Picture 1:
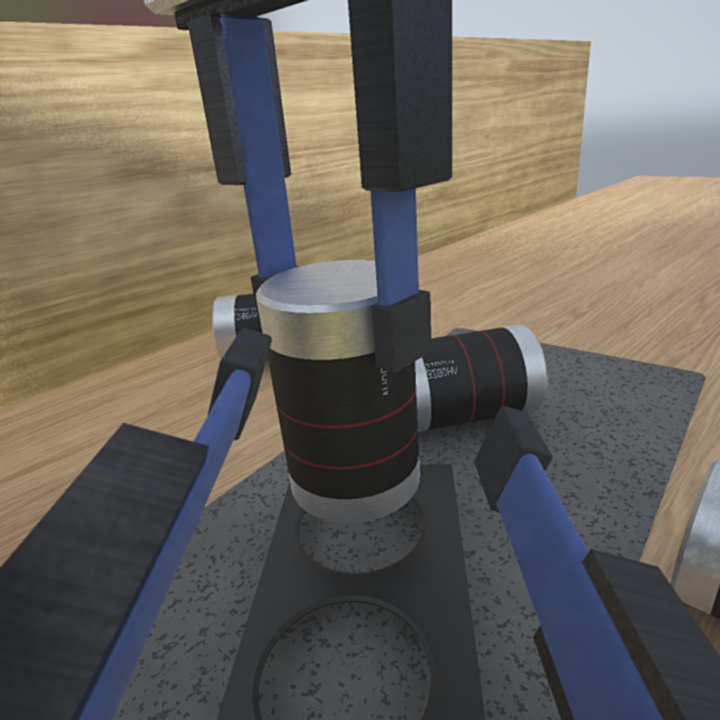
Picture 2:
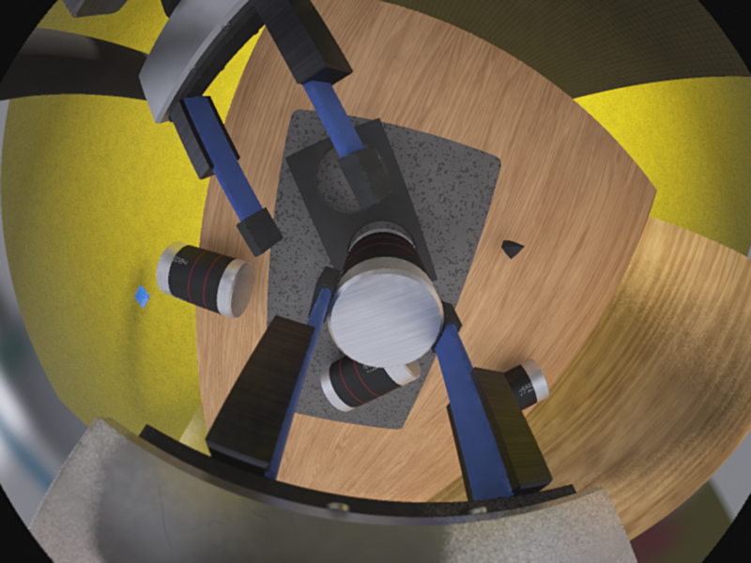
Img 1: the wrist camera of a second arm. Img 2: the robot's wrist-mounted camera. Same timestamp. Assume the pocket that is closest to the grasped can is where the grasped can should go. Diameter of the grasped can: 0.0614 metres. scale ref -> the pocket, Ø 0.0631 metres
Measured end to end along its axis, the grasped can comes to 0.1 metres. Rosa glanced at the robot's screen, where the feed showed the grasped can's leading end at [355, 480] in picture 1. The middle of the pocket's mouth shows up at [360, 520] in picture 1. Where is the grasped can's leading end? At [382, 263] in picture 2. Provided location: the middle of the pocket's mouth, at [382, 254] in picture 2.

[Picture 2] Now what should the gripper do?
It's lined up and straight, so push it straight in.
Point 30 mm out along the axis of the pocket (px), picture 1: [354, 472]
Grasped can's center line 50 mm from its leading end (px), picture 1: [345, 389]
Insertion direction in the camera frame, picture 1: [0.08, 0.89, 0.44]
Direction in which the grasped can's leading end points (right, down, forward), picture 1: [0.08, 0.89, 0.45]
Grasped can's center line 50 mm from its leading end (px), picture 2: [384, 286]
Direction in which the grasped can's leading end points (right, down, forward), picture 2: [0.00, -0.39, 0.92]
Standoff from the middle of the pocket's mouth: 25.6 mm
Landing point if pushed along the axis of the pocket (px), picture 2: [382, 254]
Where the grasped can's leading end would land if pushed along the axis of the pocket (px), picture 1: [360, 520]
